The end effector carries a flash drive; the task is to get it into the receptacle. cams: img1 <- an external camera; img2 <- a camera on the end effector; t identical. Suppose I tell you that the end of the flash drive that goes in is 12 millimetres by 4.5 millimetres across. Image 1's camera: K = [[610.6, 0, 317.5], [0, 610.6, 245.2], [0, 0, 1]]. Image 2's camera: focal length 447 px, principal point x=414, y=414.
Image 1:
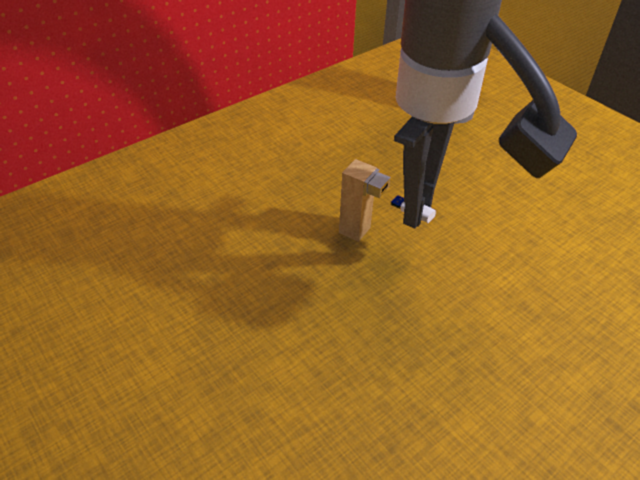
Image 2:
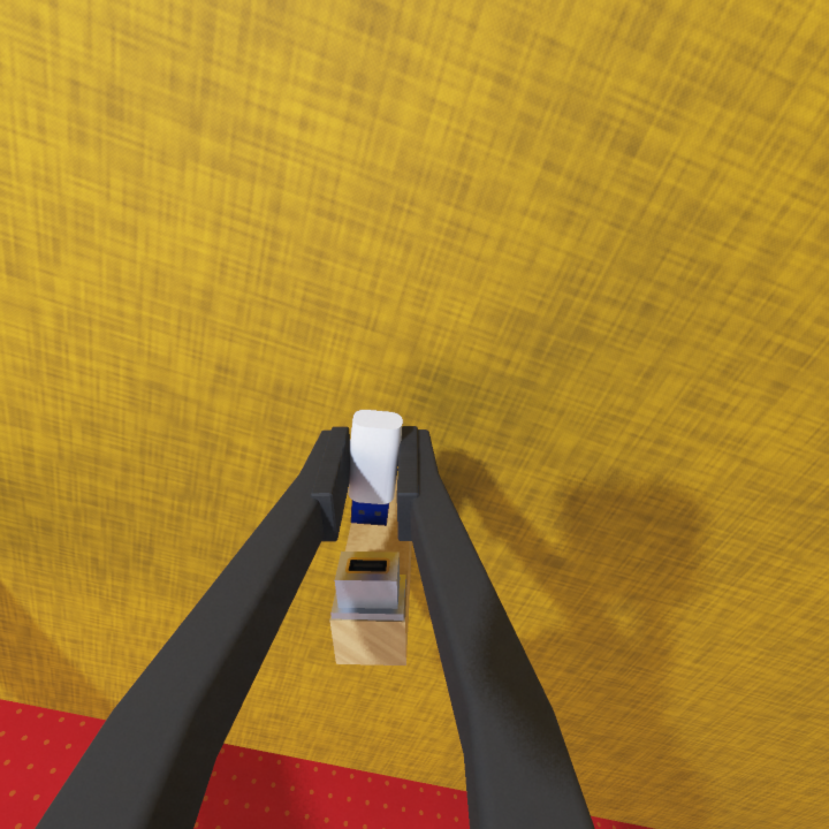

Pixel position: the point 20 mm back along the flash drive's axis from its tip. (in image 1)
x=412, y=207

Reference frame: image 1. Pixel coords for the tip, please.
x=394, y=199

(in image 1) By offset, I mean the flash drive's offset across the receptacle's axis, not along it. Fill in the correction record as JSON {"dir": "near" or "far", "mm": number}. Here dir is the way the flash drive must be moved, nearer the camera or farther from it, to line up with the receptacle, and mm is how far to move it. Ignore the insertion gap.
{"dir": "near", "mm": 6.8}

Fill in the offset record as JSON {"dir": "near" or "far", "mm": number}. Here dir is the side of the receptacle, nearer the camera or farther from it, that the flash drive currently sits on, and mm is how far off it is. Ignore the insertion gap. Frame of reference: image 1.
{"dir": "far", "mm": 6.8}

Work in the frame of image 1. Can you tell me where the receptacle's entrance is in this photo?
x=384, y=187

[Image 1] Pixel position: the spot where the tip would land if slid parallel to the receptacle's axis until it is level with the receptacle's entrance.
x=383, y=195

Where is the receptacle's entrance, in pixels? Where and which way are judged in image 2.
x=367, y=565

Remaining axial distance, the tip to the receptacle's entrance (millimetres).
10.7 mm

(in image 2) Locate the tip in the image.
x=369, y=519

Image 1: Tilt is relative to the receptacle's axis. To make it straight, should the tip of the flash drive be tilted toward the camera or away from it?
The tip should be tilted 8° toward the camera.

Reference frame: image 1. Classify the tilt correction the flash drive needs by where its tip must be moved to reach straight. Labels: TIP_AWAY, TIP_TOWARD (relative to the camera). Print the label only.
TIP_TOWARD

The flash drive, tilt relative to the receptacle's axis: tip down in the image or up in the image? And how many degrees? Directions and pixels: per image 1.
1° up

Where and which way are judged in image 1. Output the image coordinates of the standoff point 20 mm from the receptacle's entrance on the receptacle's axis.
x=404, y=195

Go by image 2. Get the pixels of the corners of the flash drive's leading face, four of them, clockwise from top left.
x=352, y=513, x=387, y=516, x=386, y=526, x=350, y=523

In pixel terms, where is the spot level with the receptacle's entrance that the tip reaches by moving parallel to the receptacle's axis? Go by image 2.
x=370, y=543

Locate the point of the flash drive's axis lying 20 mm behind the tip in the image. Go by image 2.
x=373, y=474

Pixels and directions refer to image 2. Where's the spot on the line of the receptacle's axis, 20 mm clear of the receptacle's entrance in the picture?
x=364, y=518
